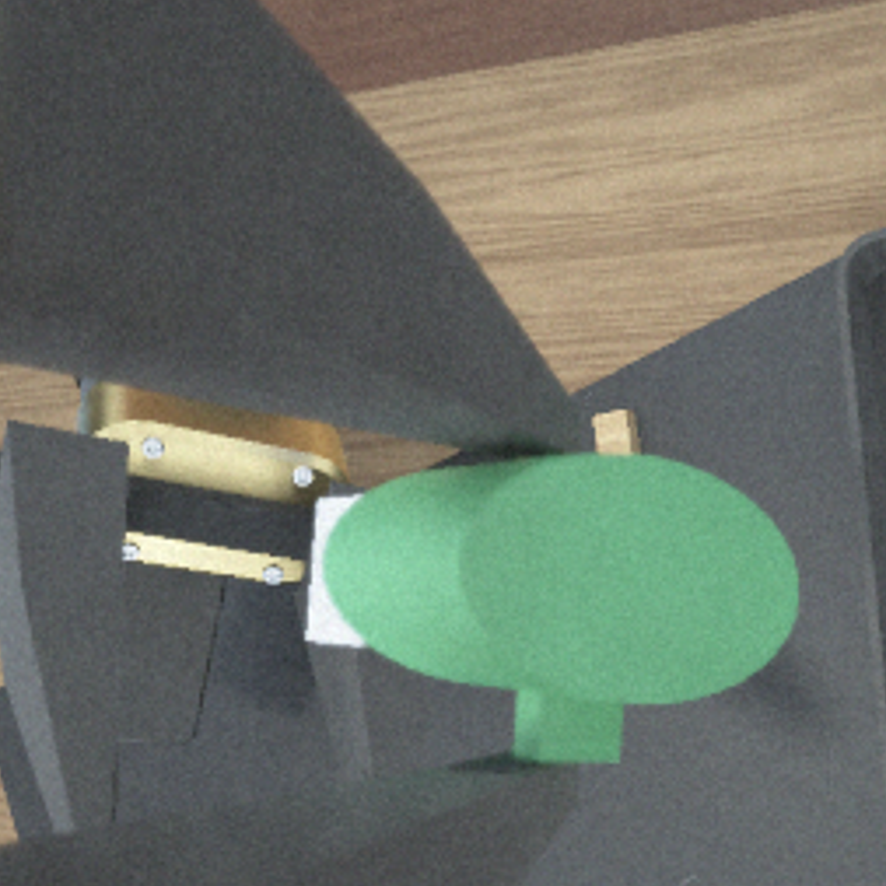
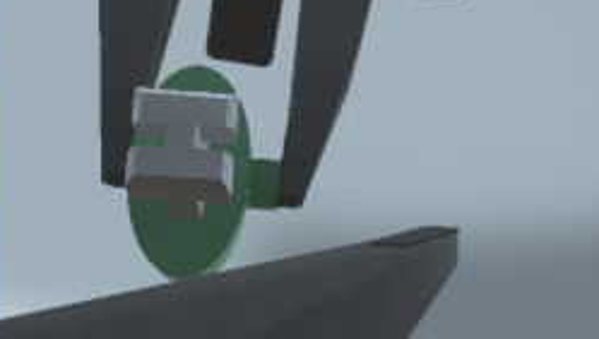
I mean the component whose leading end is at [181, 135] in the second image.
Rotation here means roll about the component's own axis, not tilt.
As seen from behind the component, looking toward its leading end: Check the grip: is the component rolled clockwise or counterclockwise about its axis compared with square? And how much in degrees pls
Clockwise, 4°

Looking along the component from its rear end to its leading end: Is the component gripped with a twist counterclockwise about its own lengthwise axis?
No

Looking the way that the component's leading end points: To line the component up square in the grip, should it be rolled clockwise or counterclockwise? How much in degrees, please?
Counterclockwise, 4°
